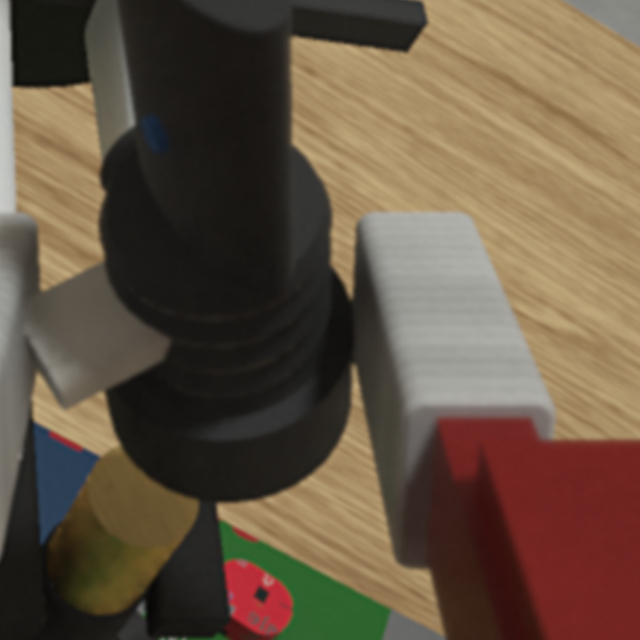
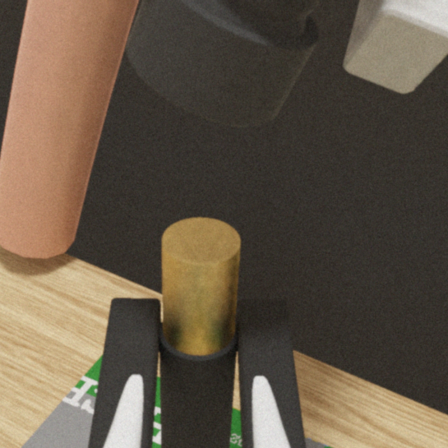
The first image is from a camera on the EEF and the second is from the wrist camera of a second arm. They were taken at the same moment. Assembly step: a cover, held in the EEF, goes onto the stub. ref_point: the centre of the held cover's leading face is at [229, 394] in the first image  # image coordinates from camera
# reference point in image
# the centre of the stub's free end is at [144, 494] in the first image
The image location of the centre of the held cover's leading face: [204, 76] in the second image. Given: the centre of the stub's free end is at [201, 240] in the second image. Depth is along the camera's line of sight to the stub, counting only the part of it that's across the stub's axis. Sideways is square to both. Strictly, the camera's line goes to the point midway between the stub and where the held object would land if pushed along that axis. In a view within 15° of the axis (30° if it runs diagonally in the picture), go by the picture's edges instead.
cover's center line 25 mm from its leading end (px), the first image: [217, 247]
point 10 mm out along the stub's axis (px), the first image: [169, 455]
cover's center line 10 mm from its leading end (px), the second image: [231, 16]
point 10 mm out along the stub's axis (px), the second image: [202, 190]
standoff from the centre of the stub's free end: 28.6 mm
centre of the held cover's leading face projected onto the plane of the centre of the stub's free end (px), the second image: [199, 231]
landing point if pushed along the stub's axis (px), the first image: [148, 513]
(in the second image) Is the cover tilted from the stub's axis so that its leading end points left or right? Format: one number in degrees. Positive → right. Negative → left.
-21
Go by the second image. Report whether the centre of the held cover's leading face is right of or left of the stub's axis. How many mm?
0.3 mm left
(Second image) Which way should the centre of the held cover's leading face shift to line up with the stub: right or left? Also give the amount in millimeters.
0.3 mm right
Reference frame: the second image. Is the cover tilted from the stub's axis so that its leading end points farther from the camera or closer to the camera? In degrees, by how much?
3° farther
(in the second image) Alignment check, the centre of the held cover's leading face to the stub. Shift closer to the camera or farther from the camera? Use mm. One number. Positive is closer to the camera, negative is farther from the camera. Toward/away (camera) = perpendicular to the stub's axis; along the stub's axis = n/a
2.4
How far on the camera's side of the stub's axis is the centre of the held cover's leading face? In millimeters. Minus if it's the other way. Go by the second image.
-2.4
